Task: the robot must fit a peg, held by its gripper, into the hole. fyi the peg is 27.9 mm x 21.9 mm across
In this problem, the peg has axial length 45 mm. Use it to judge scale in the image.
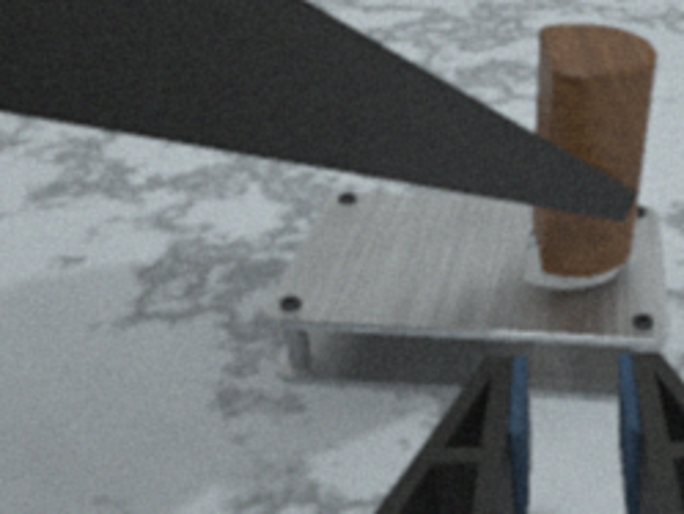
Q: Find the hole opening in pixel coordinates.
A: [562, 255]
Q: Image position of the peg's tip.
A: [570, 246]
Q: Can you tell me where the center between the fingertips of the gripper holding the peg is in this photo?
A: [582, 178]
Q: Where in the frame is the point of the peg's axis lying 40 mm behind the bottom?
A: [584, 71]
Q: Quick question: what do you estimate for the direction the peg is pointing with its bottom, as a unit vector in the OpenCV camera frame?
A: [-0.04, 0.77, 0.64]
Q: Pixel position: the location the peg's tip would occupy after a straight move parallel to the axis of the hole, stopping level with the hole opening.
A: [570, 257]
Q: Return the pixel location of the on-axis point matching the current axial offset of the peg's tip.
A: [562, 243]
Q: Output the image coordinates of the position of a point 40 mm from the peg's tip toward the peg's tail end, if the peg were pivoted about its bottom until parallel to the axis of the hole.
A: [578, 68]
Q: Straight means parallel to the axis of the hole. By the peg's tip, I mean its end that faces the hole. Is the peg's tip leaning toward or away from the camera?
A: It's leaning away from the camera.
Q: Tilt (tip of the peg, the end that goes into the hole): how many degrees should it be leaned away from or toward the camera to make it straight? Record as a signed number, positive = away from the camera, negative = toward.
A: -2°
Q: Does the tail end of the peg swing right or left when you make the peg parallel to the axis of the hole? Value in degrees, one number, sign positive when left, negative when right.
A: 2
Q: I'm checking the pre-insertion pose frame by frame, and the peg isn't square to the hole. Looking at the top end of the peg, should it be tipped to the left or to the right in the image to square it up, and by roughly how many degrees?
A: To the left, about 2°
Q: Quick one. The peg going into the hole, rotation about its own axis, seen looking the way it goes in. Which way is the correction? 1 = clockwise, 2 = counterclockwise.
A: 1
